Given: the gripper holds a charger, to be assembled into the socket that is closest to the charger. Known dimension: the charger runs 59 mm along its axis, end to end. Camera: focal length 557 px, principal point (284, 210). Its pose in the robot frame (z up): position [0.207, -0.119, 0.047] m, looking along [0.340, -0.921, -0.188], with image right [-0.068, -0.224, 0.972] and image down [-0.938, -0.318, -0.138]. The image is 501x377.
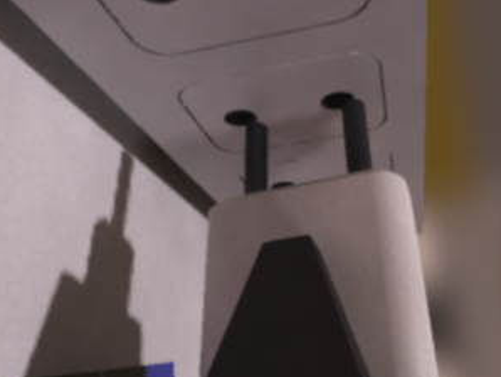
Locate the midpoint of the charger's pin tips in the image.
(303, 116)

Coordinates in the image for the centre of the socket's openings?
(288, 109)

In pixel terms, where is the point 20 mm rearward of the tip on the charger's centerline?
(307, 207)

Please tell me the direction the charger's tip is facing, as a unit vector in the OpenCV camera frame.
[-0.02, -0.86, 0.50]

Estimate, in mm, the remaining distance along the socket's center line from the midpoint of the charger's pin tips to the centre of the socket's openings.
2 mm

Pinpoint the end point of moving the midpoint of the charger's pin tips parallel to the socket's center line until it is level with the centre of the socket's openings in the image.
(302, 108)

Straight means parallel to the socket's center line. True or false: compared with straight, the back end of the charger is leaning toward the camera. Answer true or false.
true

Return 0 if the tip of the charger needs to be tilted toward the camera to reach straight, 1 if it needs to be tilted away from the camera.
0

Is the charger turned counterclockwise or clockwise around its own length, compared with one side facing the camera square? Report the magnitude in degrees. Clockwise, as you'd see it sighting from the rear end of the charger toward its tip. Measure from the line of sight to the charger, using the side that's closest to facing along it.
counterclockwise, 15 degrees

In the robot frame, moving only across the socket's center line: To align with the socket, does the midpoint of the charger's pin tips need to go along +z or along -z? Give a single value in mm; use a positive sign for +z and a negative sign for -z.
-3

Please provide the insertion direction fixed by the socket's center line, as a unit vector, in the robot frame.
[1.00, 0.00, 0.00]

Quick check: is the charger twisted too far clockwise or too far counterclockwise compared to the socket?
counterclockwise

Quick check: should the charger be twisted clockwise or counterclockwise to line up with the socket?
clockwise

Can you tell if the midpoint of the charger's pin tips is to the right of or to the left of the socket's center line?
right

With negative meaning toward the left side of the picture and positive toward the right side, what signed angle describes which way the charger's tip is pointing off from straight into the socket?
+2°

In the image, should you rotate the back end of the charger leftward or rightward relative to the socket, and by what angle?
Rightward, 2°

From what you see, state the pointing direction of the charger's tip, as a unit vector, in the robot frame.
[0.98, -0.19, 0.01]
